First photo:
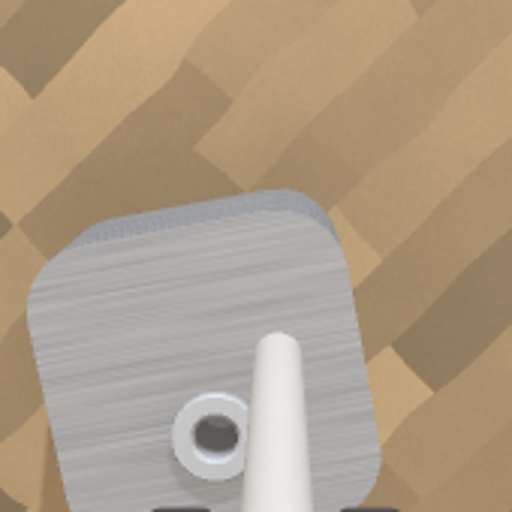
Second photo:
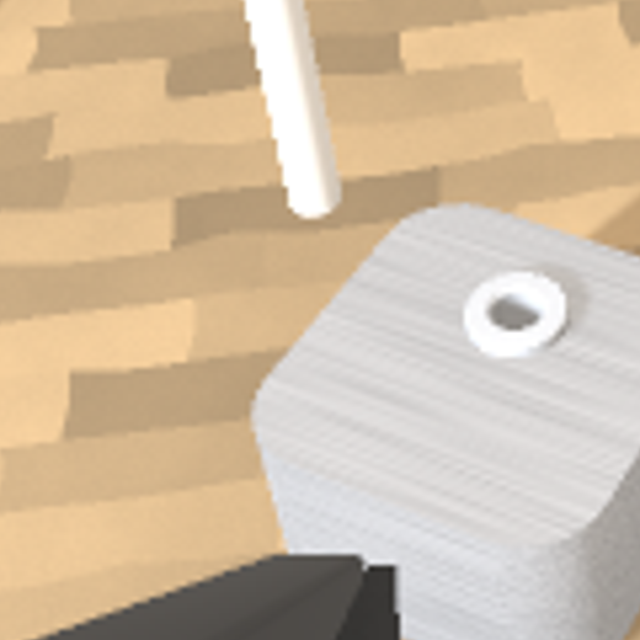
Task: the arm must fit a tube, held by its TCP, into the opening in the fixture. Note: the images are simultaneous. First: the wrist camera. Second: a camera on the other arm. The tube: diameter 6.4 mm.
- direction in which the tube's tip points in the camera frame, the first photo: [0.00, -0.14, 0.99]
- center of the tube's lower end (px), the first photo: [277, 356]
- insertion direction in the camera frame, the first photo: [0.00, -0.14, 0.99]
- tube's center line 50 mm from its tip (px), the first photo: [277, 492]
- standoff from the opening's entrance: 33.4 mm
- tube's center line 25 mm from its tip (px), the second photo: [283, 43]
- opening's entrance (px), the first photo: [215, 439]
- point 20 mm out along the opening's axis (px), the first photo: [207, 482]
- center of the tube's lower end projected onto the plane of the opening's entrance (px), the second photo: [353, 375]

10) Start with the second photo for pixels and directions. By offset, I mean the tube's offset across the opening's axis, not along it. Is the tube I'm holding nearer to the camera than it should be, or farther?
It's nearer than it should be.

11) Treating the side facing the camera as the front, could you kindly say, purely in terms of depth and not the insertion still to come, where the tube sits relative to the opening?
In front of it
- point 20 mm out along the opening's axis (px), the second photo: [504, 206]
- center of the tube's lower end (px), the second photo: [316, 198]

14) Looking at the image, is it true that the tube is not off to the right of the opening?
Yes

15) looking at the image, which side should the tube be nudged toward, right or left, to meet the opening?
right
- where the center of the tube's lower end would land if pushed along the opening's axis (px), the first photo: [278, 305]
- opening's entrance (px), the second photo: [516, 307]
